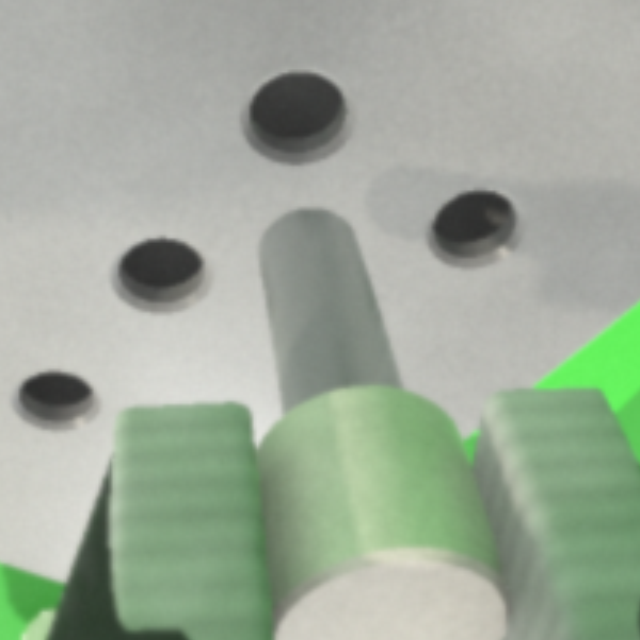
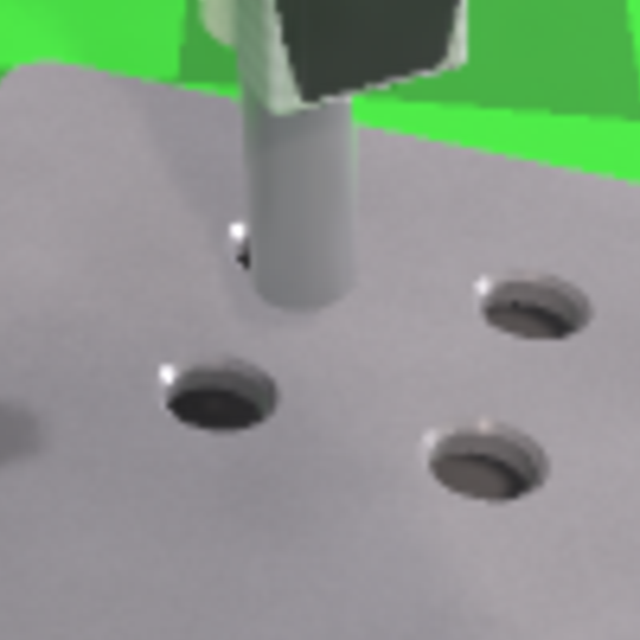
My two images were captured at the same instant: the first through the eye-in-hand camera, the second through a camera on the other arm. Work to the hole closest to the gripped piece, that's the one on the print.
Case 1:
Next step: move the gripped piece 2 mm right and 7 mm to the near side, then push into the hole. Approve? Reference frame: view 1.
No. Tilt the gripped piece's tail end 8° to the far side, pivoting on its tip. Then make that move, and slide it straight in.
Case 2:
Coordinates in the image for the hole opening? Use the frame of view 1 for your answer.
(299, 117)
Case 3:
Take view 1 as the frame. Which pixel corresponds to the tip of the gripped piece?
(307, 247)
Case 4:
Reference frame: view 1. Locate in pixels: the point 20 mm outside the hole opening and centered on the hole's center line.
(327, 250)
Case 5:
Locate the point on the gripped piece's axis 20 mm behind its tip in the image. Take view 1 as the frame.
(339, 384)
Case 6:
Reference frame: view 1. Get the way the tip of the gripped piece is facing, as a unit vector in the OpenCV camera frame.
[0.02, -0.69, 0.72]
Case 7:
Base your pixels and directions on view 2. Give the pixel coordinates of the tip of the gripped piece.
(303, 285)
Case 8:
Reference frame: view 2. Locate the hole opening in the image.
(216, 391)
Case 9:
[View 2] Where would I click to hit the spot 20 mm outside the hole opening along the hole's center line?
(238, 213)
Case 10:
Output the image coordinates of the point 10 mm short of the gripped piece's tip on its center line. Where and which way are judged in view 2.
(300, 195)
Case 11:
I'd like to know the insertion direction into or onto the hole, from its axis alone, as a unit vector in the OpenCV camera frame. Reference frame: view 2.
[0.01, 0.79, 0.62]
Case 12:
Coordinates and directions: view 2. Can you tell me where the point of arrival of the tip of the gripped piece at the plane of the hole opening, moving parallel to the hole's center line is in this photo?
(289, 383)
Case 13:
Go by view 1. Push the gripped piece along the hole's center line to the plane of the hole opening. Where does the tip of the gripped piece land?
(293, 175)
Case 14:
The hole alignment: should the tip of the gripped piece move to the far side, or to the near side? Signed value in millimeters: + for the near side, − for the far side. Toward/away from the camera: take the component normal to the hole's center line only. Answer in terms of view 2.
3
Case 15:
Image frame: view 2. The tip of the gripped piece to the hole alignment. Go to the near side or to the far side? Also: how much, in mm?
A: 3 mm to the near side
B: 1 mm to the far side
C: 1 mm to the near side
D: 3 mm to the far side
A
